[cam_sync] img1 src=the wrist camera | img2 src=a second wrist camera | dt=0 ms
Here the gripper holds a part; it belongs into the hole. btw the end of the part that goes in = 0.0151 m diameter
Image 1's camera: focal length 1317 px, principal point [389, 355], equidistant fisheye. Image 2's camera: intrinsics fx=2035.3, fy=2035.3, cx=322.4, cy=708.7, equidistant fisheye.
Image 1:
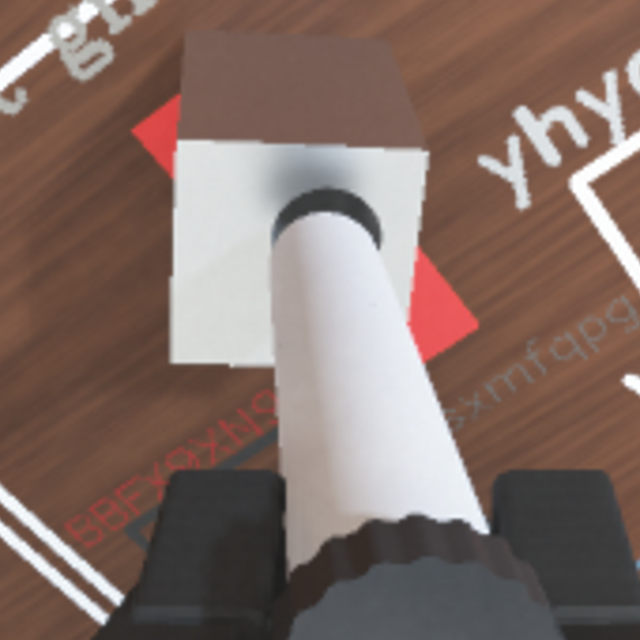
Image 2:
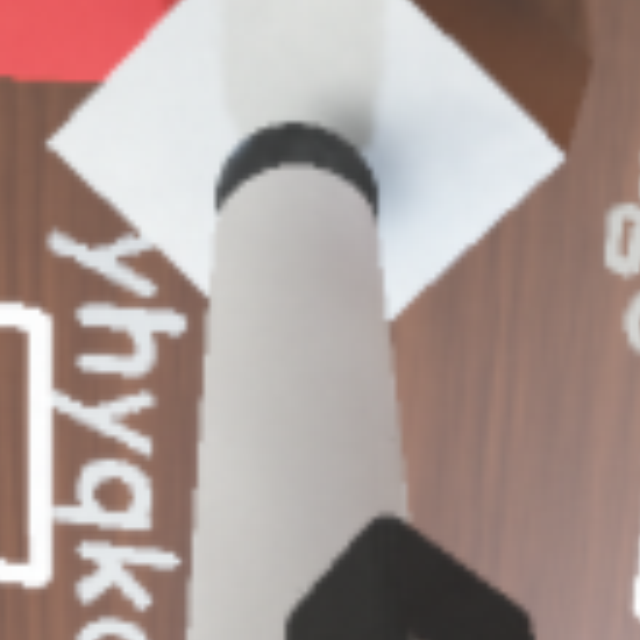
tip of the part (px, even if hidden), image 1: [323, 265]
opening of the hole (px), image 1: [326, 239]
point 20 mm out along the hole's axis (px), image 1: [337, 307]
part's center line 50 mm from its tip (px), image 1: [351, 387]
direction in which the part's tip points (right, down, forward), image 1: [-0.10, -0.31, 0.95]
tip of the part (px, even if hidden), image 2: [296, 237]
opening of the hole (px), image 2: [296, 203]
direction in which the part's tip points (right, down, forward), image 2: [-0.02, -0.60, 0.80]
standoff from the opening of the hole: 11.4 mm
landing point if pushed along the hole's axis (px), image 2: [318, 206]
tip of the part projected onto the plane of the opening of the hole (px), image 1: [318, 228]
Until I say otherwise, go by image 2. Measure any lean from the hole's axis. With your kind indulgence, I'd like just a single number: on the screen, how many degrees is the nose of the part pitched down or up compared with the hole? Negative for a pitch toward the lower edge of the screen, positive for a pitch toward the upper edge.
+8°
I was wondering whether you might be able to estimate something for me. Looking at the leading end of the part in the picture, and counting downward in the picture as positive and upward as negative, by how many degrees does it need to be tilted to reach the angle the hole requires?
+8°
